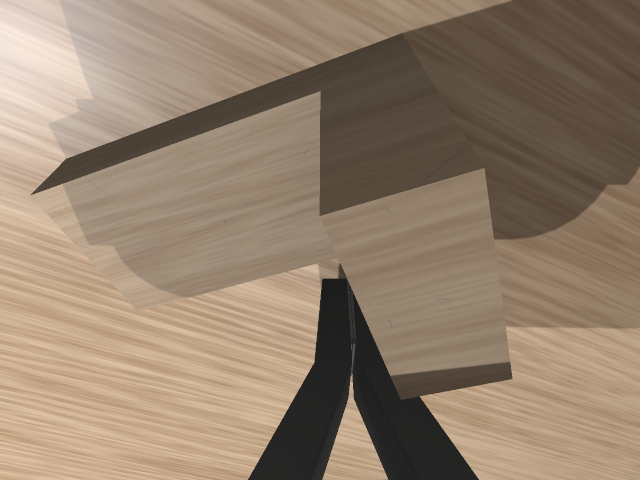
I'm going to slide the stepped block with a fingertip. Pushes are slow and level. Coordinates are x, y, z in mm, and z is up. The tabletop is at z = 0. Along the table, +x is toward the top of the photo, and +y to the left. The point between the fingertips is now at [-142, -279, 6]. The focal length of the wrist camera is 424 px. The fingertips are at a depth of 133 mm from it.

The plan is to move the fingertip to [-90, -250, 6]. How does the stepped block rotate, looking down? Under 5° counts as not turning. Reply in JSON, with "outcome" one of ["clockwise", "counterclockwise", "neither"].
{"outcome": "clockwise"}

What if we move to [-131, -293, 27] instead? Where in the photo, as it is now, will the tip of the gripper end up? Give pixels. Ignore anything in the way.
[406, 328]
